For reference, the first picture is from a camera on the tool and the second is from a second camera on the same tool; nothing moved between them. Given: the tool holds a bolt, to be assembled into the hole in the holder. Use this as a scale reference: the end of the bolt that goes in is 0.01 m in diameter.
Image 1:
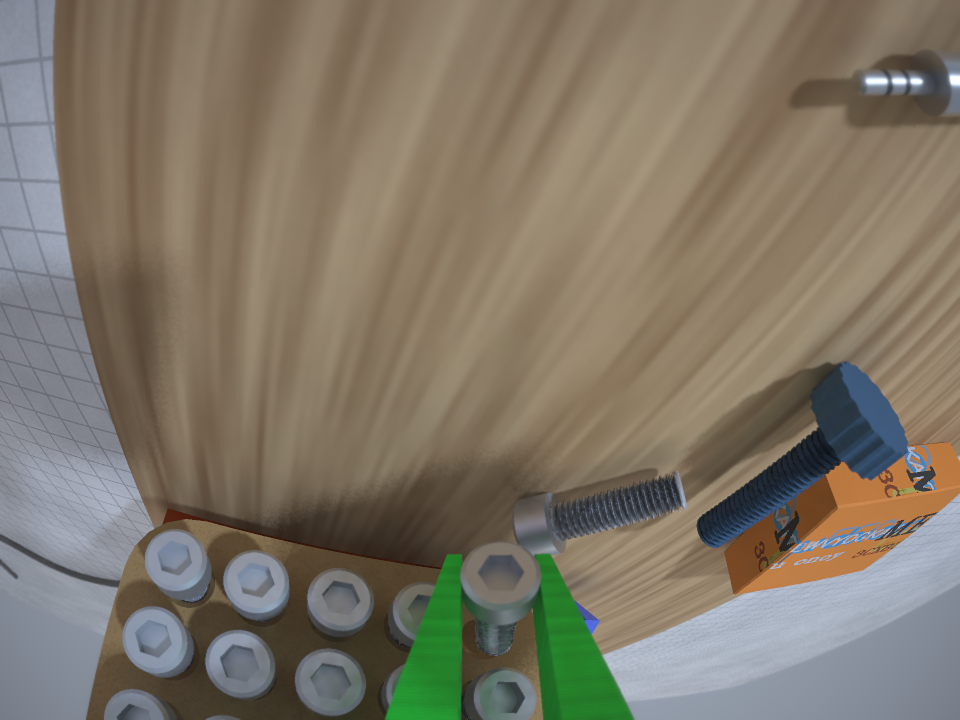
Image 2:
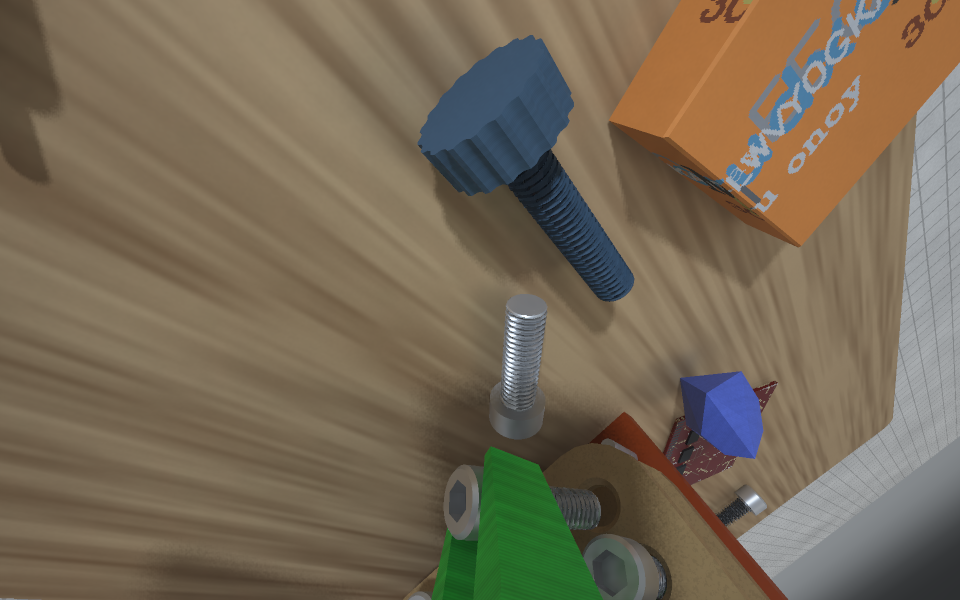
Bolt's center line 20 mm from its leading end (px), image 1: (497, 611)
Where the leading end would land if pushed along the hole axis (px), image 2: (603, 514)
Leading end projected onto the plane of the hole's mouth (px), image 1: (483, 645)
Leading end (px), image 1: (494, 639)
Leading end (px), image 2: (588, 509)
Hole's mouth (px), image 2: (596, 504)
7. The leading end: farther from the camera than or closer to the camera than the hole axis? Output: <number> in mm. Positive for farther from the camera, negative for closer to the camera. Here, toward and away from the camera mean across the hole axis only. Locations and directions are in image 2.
-2.5
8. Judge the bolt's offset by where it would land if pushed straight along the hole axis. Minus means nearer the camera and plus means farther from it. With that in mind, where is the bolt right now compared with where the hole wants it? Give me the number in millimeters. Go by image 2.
-2.5 mm
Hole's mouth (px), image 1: (482, 634)
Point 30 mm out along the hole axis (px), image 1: (524, 606)
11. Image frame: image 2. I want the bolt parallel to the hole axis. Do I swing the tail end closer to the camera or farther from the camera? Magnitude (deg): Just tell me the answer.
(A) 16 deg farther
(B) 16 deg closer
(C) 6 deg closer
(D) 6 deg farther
B
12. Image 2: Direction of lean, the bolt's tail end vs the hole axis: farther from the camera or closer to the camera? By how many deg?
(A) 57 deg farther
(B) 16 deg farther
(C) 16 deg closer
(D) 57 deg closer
B
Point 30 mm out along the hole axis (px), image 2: (539, 485)
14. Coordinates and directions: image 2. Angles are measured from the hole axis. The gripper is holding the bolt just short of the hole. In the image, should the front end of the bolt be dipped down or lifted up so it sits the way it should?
down
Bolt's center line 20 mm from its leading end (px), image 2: (529, 505)
